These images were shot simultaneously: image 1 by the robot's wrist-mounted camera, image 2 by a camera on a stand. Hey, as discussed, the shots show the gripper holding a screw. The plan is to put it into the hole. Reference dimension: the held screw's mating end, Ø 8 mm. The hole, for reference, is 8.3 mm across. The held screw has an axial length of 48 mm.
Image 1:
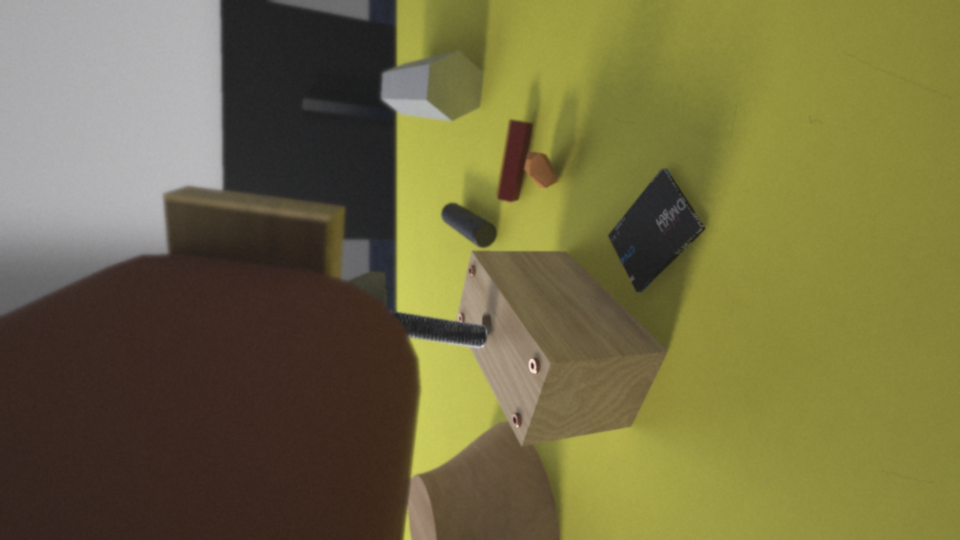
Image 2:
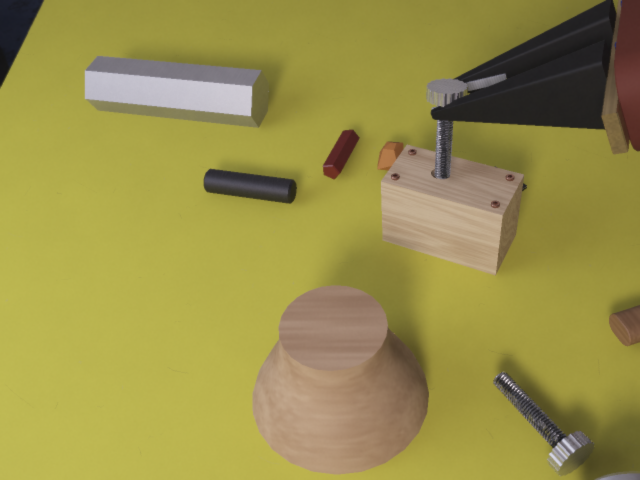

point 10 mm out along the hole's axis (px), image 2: (439, 157)
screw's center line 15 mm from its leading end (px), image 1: (443, 330)
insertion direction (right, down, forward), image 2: [0.08, 0.71, 0.70]

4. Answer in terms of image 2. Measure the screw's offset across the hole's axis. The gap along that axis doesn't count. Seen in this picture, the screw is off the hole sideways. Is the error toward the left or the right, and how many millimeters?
Toward the right, 1.6 mm

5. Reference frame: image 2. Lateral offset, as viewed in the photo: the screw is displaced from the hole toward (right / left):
Right
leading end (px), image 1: (482, 336)
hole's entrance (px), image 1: (486, 323)
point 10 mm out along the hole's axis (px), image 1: (459, 324)
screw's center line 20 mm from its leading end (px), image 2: (444, 139)
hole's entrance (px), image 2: (439, 173)

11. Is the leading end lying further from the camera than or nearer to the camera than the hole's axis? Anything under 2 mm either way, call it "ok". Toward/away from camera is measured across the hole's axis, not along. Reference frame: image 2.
nearer

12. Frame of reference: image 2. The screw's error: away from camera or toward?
Toward the camera.
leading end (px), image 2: (442, 176)
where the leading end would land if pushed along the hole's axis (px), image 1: (487, 336)
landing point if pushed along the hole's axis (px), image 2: (442, 178)

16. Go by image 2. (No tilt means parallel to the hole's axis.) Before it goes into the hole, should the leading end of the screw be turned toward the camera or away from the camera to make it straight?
away

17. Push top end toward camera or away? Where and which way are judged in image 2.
toward

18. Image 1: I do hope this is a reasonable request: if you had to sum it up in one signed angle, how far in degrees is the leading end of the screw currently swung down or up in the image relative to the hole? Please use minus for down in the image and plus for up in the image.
-11°

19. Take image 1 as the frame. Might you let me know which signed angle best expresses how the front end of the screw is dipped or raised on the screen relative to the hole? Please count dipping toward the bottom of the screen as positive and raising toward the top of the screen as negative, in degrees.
+11°
